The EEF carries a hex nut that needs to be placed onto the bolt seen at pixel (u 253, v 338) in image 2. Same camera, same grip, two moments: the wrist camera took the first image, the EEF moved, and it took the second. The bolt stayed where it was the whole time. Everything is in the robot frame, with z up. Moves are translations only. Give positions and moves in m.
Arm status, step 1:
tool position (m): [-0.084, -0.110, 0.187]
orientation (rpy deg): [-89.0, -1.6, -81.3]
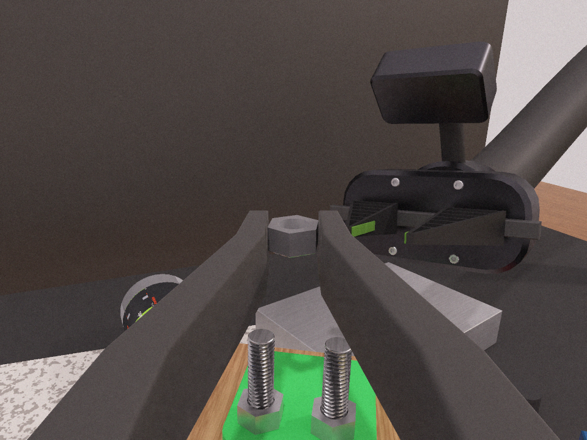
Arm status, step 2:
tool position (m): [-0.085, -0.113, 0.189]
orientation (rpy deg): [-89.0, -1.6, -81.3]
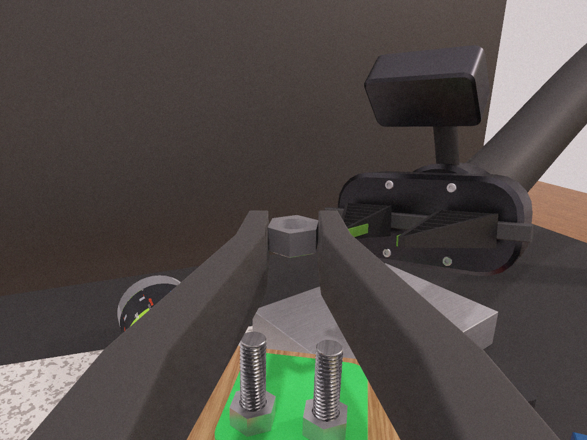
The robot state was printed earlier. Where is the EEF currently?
[-0.085, -0.113, 0.189]

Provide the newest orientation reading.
[-89.0, -1.6, -81.3]

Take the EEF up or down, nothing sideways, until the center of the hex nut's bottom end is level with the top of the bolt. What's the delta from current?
[0.000, 0.000, -0.036]

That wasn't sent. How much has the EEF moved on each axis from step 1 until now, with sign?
[-0.001, -0.003, 0.002]
